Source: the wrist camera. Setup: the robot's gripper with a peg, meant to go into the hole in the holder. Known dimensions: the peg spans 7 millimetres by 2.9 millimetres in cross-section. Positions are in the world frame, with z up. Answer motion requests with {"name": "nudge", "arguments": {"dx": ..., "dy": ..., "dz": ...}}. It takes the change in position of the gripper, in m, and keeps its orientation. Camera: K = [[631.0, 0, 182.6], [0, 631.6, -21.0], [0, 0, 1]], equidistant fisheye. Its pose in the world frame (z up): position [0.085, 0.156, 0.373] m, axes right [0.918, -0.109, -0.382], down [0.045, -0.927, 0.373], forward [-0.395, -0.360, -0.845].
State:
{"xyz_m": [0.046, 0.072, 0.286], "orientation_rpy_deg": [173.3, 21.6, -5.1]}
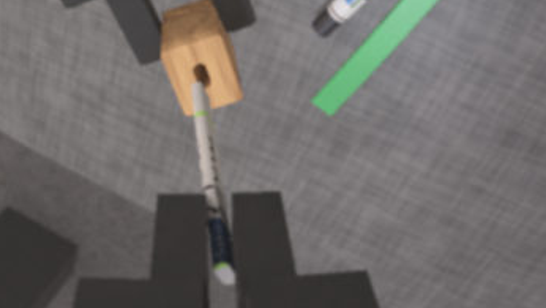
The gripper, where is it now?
[0.046, 0.072, 0.286]
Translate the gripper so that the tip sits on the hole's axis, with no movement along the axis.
{"name": "nudge", "arguments": {"dx": 0.001, "dy": -0.005, "dz": 0.000}}
